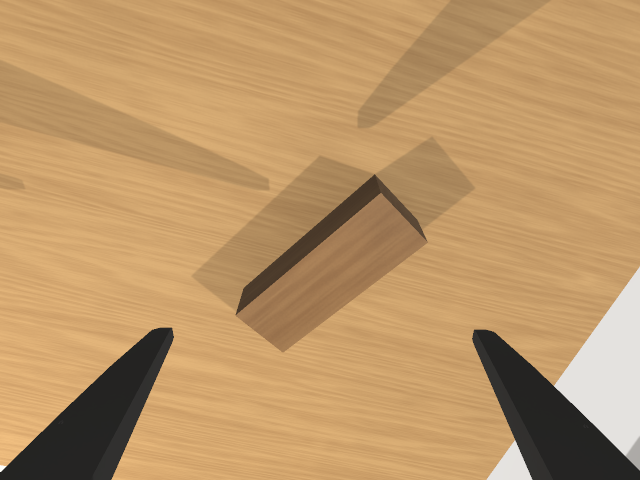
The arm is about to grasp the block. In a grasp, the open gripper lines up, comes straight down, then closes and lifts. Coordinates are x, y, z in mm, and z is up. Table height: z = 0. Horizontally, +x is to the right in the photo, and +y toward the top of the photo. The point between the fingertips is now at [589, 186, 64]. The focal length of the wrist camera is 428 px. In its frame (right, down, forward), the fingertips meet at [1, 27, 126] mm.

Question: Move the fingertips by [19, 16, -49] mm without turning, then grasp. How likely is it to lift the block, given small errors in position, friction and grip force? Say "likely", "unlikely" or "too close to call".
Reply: unlikely

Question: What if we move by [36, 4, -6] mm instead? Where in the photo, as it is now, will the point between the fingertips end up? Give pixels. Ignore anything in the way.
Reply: [442, 309]

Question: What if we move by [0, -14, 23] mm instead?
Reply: [322, 432]
